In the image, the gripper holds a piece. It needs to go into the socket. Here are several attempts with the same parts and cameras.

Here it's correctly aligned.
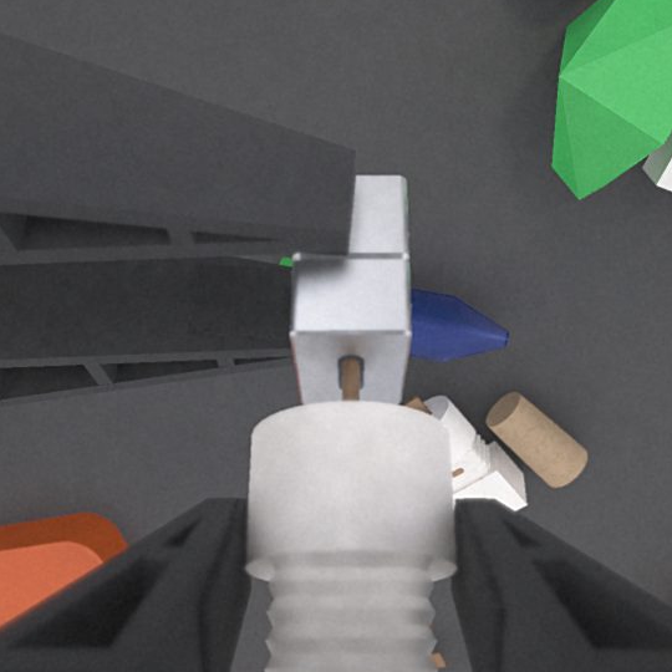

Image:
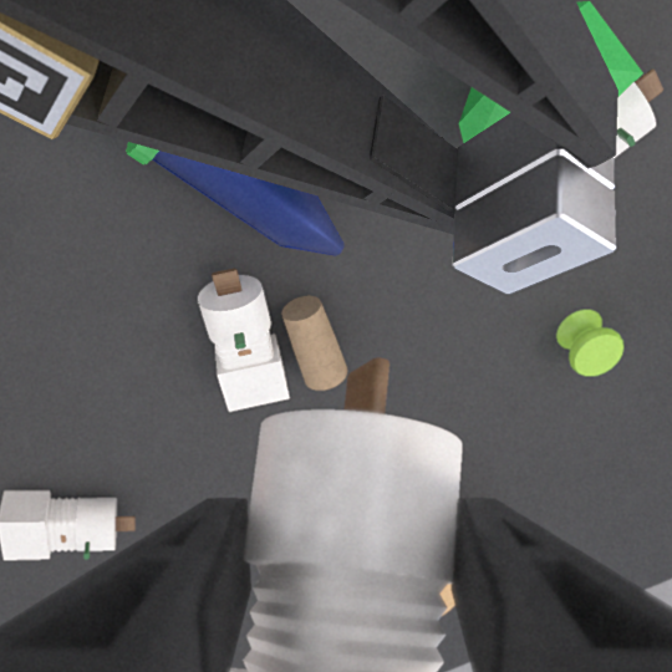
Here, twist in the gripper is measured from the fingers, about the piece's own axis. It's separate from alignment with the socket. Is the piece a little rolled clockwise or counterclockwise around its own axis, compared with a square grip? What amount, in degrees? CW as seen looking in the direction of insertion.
24° clockwise
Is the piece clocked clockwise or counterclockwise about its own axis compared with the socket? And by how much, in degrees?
13° counterclockwise
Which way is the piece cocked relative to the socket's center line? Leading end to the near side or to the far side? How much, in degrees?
2° to the near side
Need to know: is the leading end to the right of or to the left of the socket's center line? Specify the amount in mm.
22.4 mm left
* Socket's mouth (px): (530, 259)
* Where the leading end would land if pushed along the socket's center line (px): (381, 182)
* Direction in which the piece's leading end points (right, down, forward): [0.10, -0.97, 0.23]

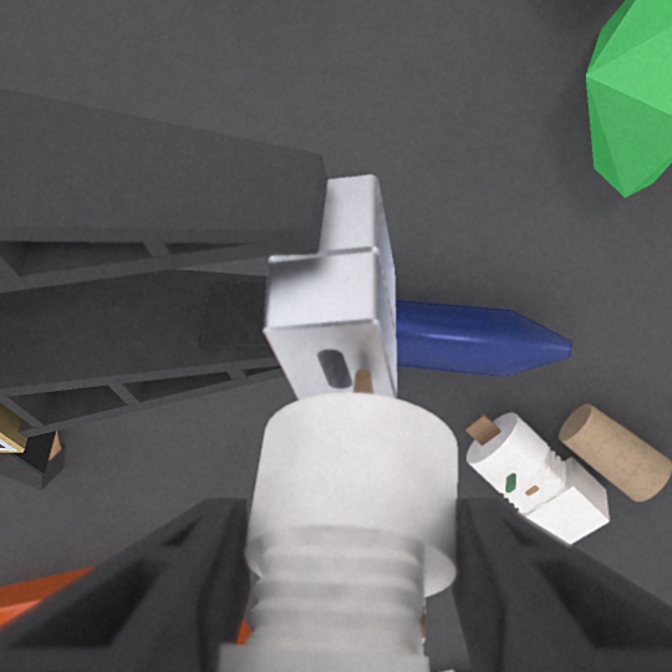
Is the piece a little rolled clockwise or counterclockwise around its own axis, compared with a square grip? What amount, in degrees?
6° counterclockwise
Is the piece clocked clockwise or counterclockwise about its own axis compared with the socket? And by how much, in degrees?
3° clockwise
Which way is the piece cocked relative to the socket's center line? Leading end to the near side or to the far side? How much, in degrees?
7° to the far side
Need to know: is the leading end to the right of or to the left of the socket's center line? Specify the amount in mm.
4.1 mm right
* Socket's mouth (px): (335, 369)
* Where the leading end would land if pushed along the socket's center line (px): (365, 378)
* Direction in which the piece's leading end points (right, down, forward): [0.09, -0.85, 0.51]

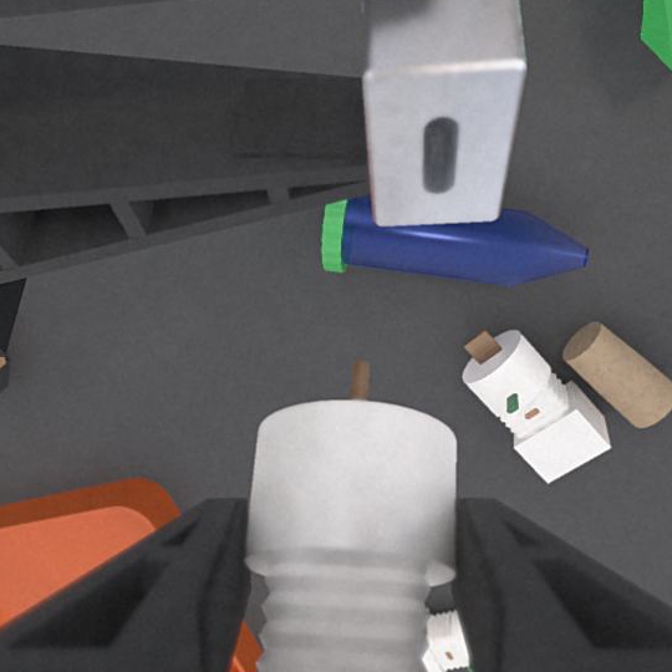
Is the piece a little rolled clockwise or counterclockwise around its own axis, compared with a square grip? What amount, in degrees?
0°
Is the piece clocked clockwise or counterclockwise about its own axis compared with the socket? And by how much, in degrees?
4° clockwise
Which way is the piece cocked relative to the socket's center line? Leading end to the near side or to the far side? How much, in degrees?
1° to the far side
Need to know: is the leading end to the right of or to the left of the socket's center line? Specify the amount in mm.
9.8 mm left
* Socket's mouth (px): (439, 157)
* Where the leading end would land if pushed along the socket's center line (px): (360, 300)
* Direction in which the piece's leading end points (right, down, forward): [0.06, -0.93, 0.37]

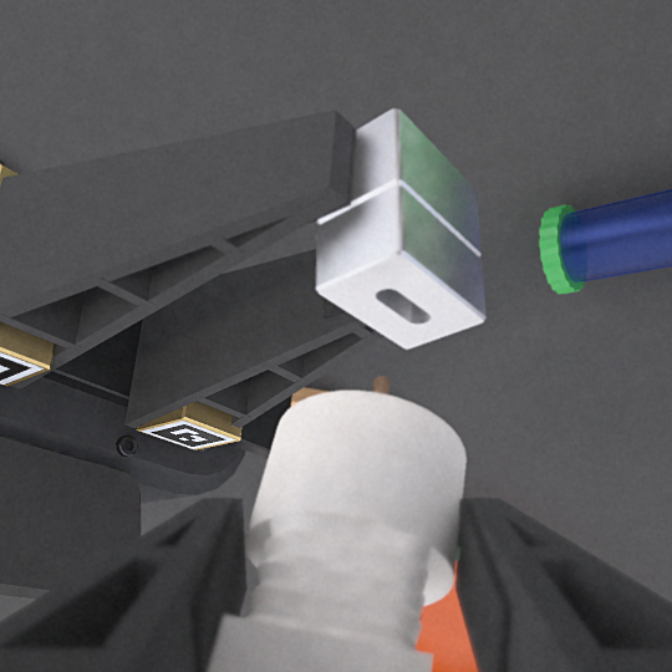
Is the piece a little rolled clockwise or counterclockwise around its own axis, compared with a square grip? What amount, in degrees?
2° clockwise
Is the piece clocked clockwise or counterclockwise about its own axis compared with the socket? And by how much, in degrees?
39° clockwise
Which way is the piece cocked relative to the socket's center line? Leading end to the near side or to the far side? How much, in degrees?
15° to the far side
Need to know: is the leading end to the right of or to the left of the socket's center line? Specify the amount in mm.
3.5 mm left
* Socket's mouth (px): (403, 307)
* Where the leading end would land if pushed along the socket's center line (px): (379, 322)
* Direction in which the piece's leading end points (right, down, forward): [0.18, -0.80, 0.57]

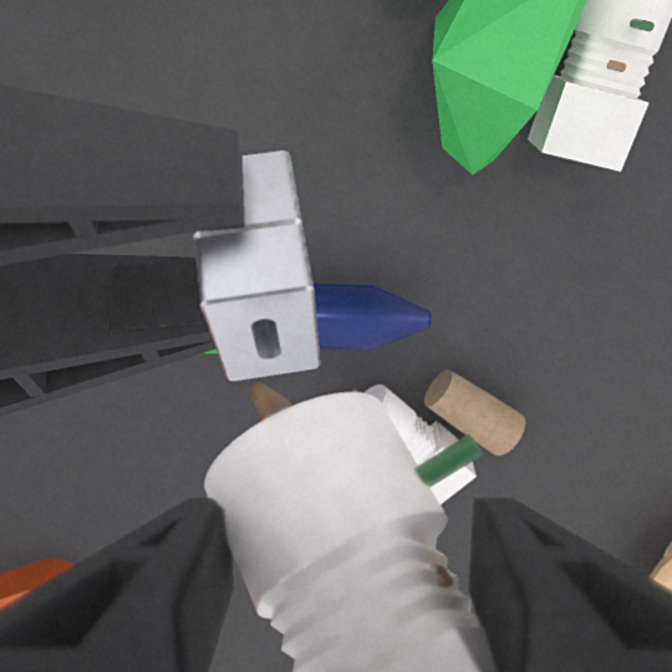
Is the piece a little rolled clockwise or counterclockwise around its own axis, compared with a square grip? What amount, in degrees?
24° counterclockwise
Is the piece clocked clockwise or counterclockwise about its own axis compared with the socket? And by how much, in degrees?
23° counterclockwise
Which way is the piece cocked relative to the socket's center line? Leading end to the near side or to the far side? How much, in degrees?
3° to the far side
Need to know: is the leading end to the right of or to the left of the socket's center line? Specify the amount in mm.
0.7 mm left
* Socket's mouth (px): (266, 339)
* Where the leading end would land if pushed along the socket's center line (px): (260, 333)
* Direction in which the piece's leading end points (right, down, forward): [-0.43, -0.81, 0.39]

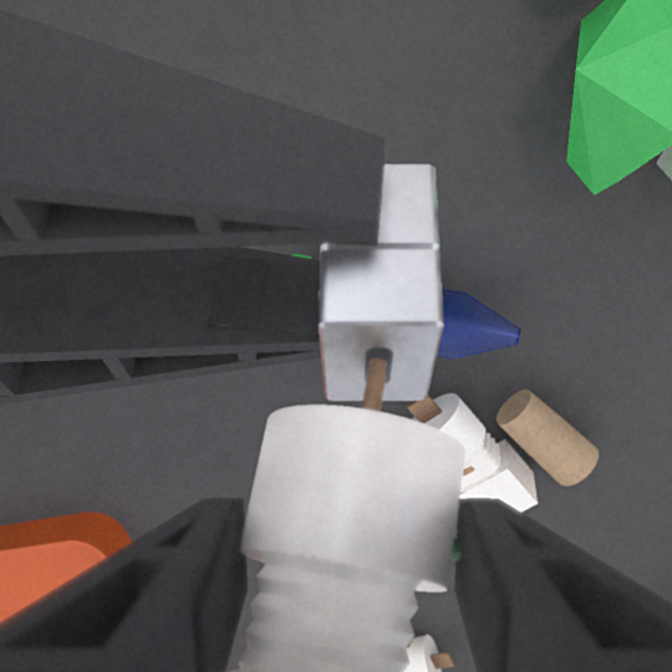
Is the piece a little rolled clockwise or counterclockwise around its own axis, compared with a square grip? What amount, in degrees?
0°
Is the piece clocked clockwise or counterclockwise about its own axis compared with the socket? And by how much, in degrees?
0°
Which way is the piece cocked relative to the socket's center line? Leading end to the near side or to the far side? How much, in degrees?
5° to the near side
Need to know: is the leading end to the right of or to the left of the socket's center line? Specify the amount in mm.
0.1 mm left
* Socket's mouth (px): (378, 367)
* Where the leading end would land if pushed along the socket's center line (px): (377, 367)
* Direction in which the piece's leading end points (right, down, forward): [0.18, -0.95, 0.27]

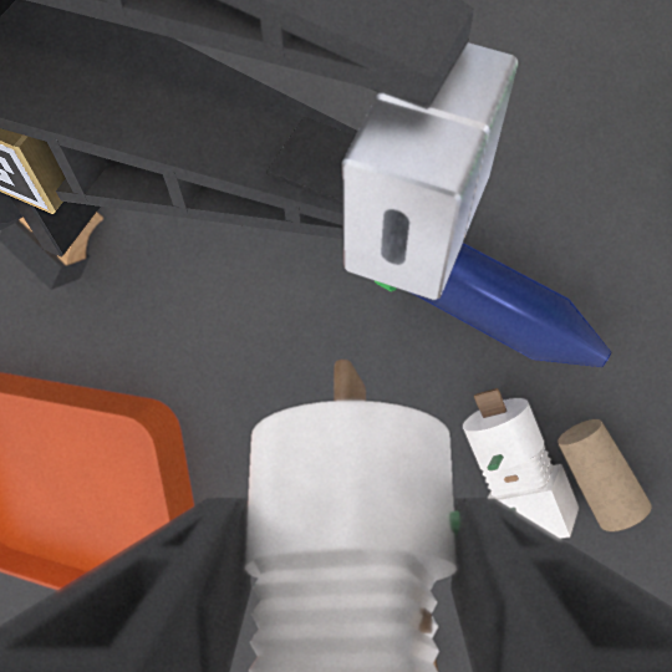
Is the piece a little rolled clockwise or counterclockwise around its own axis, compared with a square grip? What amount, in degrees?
15° counterclockwise
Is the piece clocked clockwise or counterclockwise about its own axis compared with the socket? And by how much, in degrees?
15° counterclockwise
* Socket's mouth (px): (394, 238)
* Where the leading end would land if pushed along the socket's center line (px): (392, 279)
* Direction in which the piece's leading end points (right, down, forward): [0.00, -0.93, 0.36]
